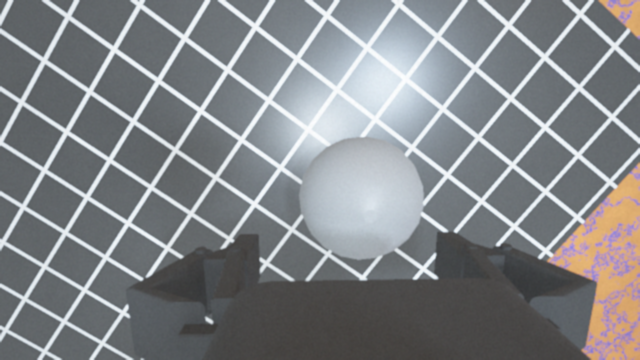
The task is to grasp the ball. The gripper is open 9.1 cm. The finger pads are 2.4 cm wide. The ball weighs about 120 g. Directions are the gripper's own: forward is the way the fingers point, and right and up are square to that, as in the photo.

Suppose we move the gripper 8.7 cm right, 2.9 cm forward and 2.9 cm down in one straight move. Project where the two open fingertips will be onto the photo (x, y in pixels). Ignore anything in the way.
(409, 276) and (552, 274)

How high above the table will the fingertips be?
3.8 cm

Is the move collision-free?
No
